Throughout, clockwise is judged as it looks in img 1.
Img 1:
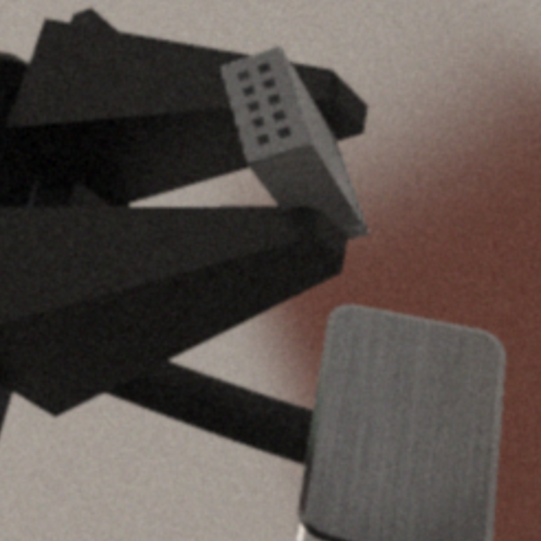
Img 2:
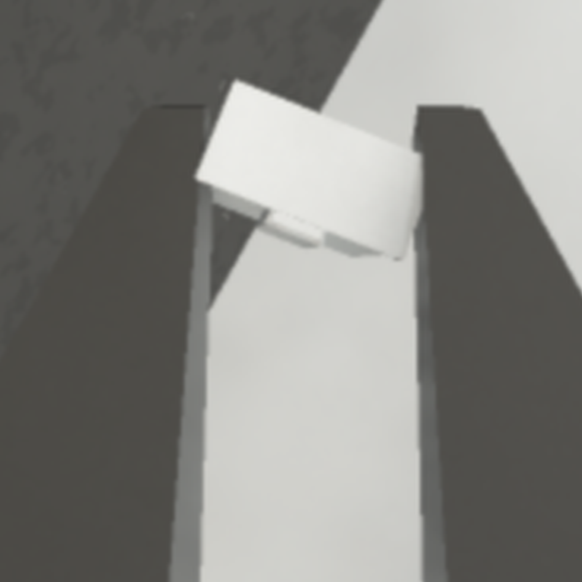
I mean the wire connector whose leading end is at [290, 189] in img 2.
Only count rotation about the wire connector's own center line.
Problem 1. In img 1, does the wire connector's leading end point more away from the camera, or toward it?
Toward
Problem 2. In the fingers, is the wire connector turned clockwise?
No
